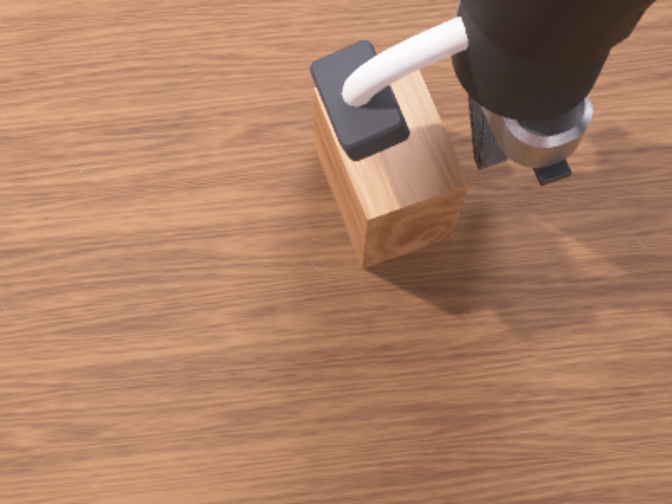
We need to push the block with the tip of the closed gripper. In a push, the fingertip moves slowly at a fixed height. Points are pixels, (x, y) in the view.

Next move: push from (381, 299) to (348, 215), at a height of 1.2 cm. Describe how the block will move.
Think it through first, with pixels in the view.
In the view, it goes mostly up.
The center of mass is at (386, 165). Projected to the push's height, it's at (383, 185).
The push's line passes left of the center of mass.
Pushing up, left of the center of mass, turns it clockwise.
Answer: It slides, and turns clockwise by about 20° (seen from above).
